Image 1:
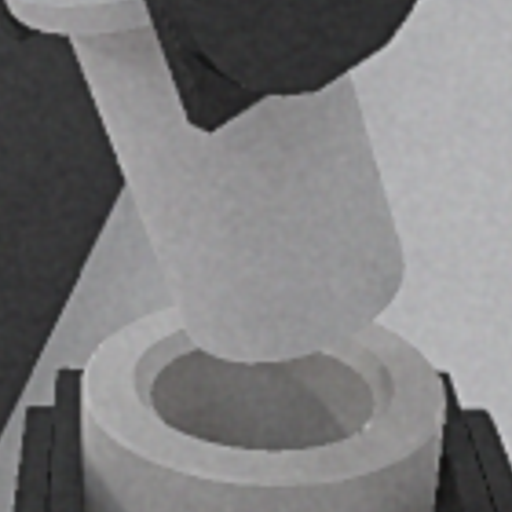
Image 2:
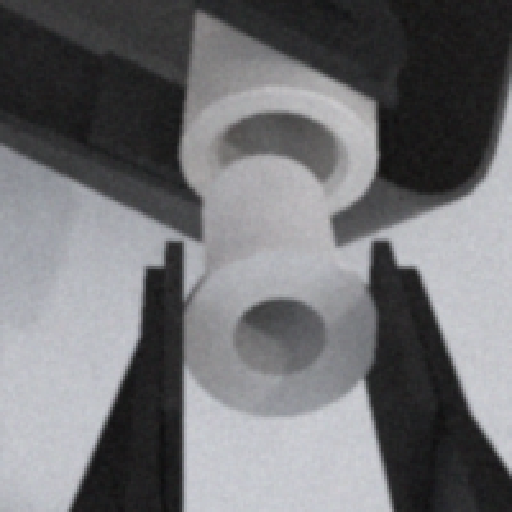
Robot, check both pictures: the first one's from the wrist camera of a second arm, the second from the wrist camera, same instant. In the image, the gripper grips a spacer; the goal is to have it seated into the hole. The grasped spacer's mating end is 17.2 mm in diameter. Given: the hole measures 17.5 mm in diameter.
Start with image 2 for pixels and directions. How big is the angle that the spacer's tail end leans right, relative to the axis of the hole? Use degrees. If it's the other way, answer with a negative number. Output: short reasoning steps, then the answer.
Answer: Tip at (264, 210)
30 mm back along its center line: (279, 330)
If it were straight, that would be at (256, 391)
The difference has a component of 20.0 px right
At about 8.33 px/mm, that's 20.0 / 8.33 = 2.4 mm
Its tail end leans asin(2.4 / 30) = 5° that way, so its tip points left
Answer: 5

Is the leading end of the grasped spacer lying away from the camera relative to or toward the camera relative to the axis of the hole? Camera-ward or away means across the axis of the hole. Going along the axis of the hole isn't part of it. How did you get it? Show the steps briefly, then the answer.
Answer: Image 2: tip at (264, 210), hole at (278, 162)
Image 1: tip at (292, 288), hole at (262, 380)
Let g be the gap along the axis, d the offset away from image 2's camera, and s the offset to the right in image 2
s ≈ -1.7 mm
In image 2 it looks 6.8 mm out along the axis: 0.72 g + 0.7 d = 6.8
In image 1 it looks 1.8 mm across the axis (right is positive): 0.79 d - 0.61 s = 1.8
Solving: g = 8.5 mm, d = 1.0 mm
Answer: Away

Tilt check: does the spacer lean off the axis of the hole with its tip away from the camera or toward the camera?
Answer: Away
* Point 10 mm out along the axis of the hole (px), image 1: (268, 265)
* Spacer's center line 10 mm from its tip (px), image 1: (254, 179)
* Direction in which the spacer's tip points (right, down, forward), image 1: [0.32, 0.77, 0.55]
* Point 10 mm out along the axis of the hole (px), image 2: (276, 213)
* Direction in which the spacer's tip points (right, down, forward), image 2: [-0.01, -0.44, 0.90]
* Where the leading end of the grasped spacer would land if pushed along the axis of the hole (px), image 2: (266, 166)
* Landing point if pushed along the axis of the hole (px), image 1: (286, 385)
